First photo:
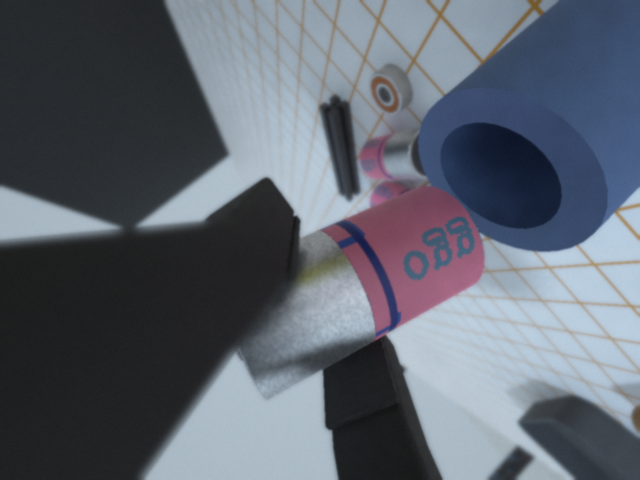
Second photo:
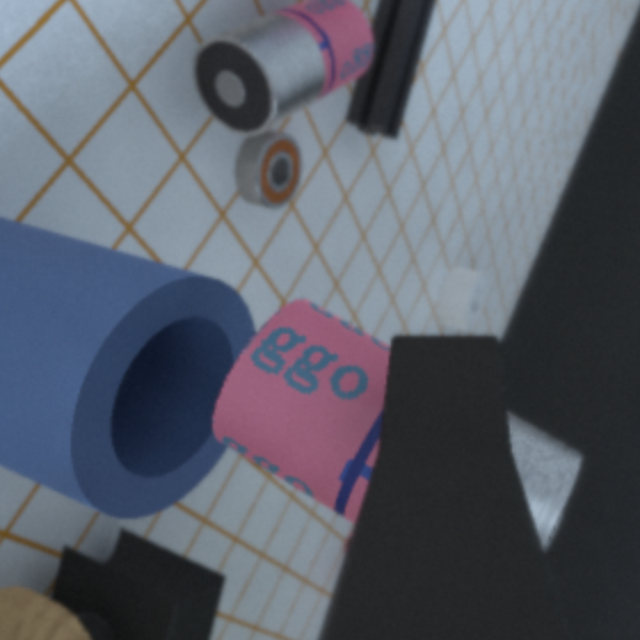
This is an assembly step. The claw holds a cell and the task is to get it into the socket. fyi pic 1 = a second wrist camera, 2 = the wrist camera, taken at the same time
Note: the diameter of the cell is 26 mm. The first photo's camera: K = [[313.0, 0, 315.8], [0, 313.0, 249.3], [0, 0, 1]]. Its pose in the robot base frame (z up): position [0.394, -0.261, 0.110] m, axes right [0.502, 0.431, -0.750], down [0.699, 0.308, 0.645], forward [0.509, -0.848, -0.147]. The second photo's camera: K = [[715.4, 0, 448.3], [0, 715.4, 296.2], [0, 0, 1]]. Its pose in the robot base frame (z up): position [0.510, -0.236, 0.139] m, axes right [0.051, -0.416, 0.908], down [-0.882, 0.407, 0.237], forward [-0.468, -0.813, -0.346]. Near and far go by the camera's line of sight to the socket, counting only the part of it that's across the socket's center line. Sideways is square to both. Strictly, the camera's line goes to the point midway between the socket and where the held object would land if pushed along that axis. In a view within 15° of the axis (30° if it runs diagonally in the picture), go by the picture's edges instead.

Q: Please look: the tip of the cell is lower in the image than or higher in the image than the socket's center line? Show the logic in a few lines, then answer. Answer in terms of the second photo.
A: Leading end at [264, 368], socket at [178, 396]
Gap along the axis ≈ 14.0 mm
Pushed straight in, it lands at [195, 345]
Its miss has a component of 53.9 px toward the top of the picture
Scale that way ≈ 6.17 px/mm
Offset = 53.9 / 6.17 = 8.7 mm
So: Higher
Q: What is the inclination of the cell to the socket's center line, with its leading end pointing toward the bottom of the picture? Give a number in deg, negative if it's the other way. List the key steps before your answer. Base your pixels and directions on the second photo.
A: Leading end at [264, 368]
50 mm back along its center line: [541, 531]
If it were straight, that would be at [565, 468]
The difference has a component of 67.2 px toward the bottom of the picture
At about 7.19 px/mm, that's 67.2 / 7.19 = 9.3 mm
Its rear end leans asin(9.3 / 50) = 11° that way, so its leading end points toward the top of the picture
So: -11
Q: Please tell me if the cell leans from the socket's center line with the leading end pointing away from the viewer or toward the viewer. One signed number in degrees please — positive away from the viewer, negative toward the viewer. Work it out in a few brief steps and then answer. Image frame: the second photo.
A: If it were straight, the cell would be seen about 58° from end-on
It's seen about 71° from end-on
Its rear end leans 71 - 58 = 13° away from the viewer, so its leading end points toward the viewer
So: -13
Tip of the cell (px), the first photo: [438, 238]
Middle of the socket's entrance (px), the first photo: [492, 179]
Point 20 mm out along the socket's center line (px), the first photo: [427, 238]
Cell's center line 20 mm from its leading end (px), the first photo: [367, 273]
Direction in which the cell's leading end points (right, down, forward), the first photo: [0.88, -0.39, 0.25]
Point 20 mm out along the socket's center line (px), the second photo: [277, 433]
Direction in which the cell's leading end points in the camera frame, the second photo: [-0.87, -0.47, 0.16]
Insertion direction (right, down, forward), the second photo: [-0.91, -0.24, 0.35]
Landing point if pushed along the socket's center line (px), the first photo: [479, 201]
